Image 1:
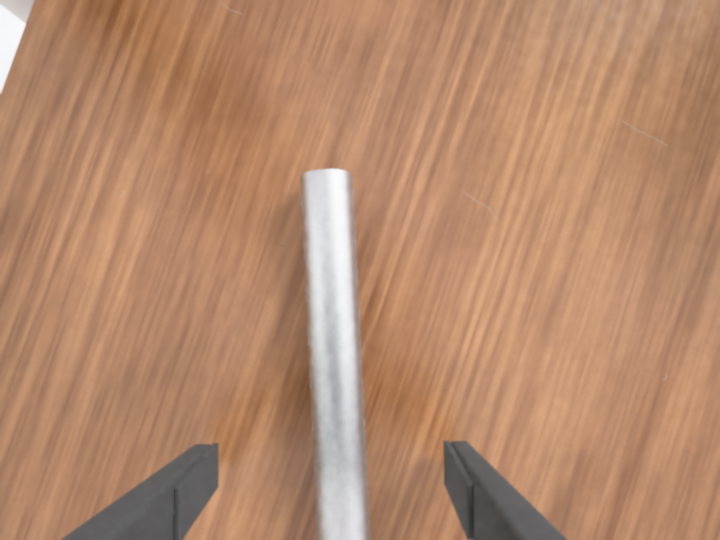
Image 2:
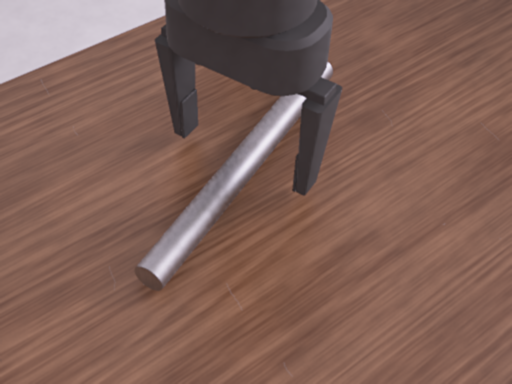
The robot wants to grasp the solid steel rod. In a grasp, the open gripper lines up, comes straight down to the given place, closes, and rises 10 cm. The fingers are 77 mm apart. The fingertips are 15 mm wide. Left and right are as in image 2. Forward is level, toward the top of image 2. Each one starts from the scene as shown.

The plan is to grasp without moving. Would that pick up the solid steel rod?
Yes

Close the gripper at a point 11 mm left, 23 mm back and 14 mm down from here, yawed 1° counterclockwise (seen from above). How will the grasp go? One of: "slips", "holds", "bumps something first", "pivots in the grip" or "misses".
bumps something first

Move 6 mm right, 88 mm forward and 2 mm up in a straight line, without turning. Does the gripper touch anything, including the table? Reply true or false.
true
